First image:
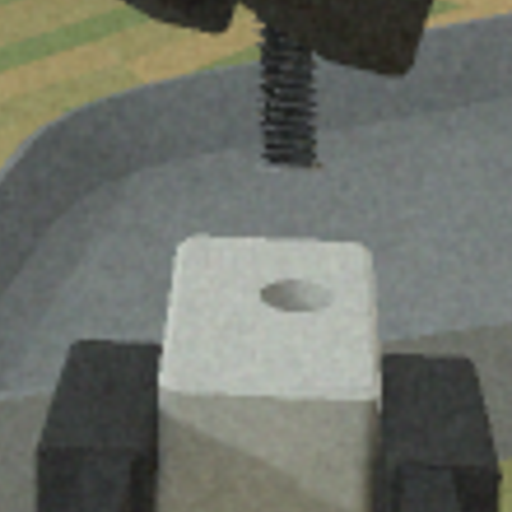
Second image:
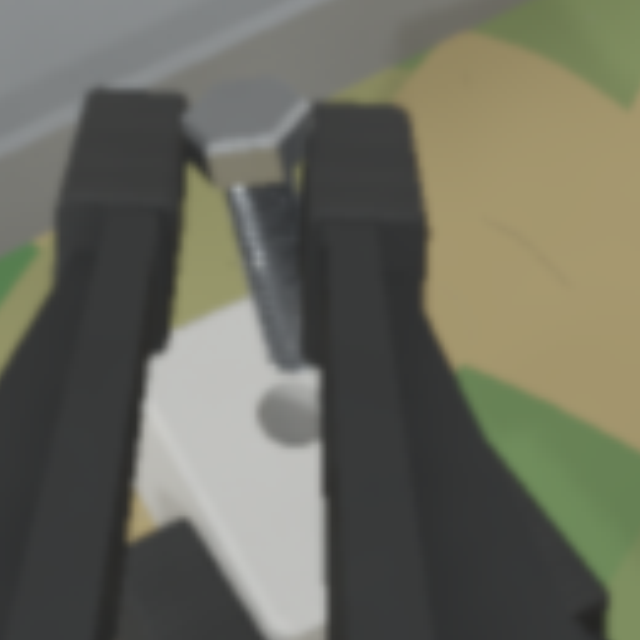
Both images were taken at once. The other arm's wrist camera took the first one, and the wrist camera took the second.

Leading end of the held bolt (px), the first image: (289, 169)
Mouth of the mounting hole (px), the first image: (297, 296)
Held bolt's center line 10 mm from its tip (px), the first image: (287, 51)
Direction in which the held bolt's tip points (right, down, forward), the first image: [0.02, 1.00, -0.05]
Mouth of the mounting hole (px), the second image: (293, 414)
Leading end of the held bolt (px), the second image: (299, 352)
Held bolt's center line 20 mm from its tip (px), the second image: (252, 153)
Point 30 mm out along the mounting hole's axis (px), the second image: (310, 201)
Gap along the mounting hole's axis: 12 mm
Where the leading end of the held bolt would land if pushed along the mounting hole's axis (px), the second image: (292, 435)
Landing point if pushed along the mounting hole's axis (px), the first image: (284, 304)
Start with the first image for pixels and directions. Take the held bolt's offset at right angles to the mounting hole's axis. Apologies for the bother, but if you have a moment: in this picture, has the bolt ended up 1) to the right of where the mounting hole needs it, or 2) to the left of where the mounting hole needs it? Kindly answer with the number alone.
2
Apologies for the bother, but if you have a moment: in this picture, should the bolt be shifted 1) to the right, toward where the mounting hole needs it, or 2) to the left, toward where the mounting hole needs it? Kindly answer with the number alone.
1
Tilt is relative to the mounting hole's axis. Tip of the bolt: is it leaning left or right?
Right.
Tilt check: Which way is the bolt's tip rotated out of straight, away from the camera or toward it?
The tip is rotated 21° toward the camera.
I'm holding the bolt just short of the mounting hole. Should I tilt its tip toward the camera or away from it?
Away from the camera.
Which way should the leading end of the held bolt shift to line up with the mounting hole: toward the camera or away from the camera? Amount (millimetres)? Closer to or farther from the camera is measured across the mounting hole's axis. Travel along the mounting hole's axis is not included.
Away, 2 mm
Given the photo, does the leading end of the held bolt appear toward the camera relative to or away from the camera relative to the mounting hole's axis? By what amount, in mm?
Toward, 2 mm
